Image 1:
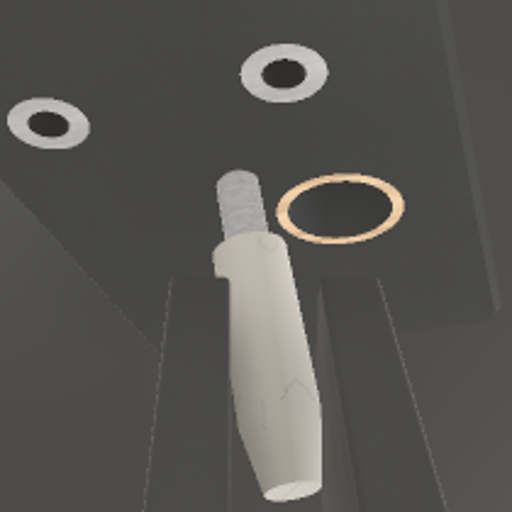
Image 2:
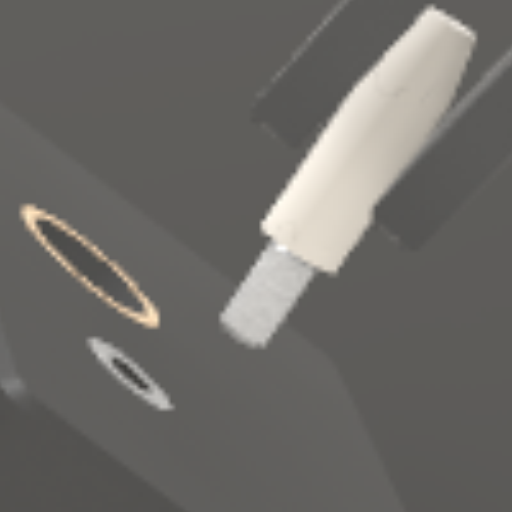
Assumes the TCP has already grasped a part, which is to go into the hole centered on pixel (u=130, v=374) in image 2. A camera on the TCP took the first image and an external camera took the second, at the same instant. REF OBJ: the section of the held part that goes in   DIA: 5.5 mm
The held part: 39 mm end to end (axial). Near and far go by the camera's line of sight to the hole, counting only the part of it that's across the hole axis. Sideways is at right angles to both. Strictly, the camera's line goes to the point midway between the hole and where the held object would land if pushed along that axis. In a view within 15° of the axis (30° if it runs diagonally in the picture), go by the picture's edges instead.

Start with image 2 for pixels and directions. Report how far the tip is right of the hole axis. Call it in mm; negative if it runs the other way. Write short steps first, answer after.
Tip at (238, 336), hole at (130, 374)
Gap along the axis ≈ 8.2 mm
Pushed straight in, it lands at (185, 395)
Its miss has a component of 54.7 px right
Scale that way ≈ 9.58 px/mm
Offset = 54.7 / 9.58 = 5.7 mm
Final answer: 5.7
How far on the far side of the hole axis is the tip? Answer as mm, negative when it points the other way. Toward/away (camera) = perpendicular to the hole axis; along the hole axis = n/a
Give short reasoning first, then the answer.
Image 2: tip at (238, 336), hole at (130, 374)
Image 1: tip at (236, 178), hole at (284, 74)
Let g be the gap along the axis, d the offset away from image 2's camera, and s the offset to the right in image 2
s ≈ 5.7 mm
In image 2 it looks 10.3 mm out along the axis: 0.98 g + 0.19 d = 10.3
In image 1 it looks 13.3 mm out along the axis: 0.74 g + 0.66 d - 0.08 s = 13.3
Solving: g = 8.3 mm, d = 11.6 mm
Final answer: 11.6
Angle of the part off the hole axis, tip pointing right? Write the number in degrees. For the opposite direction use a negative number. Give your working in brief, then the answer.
Tip at (238, 336)
30 mm back along its center line: (403, 93)
If it were straight, that would be at (437, 118)
The difference has a component of 42.0 px left
At about 9.77 px/mm, that's 42.0 / 9.77 = 4.3 mm
Its rear end leans asin(4.3 / 30) = 8° that way, so its tip points right
Final answer: 8
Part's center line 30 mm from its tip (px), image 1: (277, 406)
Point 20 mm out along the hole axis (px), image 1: (291, 206)
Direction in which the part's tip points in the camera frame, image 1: [-0.14, -0.73, 0.66]
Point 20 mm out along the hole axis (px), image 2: (262, 228)
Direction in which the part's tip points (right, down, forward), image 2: [-0.48, 0.79, 0.37]
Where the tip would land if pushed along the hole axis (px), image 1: (235, 129)
